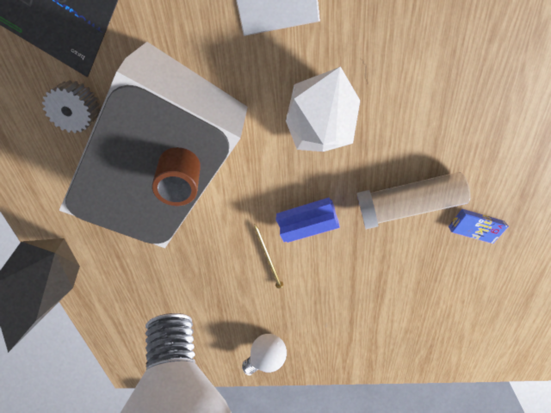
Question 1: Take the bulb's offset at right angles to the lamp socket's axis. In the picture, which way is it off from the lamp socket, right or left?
right
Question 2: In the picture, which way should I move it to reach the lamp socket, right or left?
left
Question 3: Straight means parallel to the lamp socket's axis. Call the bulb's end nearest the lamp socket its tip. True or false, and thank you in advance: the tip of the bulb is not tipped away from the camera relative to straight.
True
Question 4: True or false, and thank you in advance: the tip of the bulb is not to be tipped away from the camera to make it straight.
False
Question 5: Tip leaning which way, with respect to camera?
Toward the camera.
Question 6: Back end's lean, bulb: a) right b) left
a
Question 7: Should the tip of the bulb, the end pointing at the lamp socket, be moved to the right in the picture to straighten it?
Yes
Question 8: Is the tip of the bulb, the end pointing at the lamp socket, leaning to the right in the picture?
No
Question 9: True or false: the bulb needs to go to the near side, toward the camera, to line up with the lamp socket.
False
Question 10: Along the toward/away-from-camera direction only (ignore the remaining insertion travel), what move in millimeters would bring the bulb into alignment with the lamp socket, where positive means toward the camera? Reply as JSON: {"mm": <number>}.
{"mm": -5.1}
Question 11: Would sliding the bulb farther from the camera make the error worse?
No
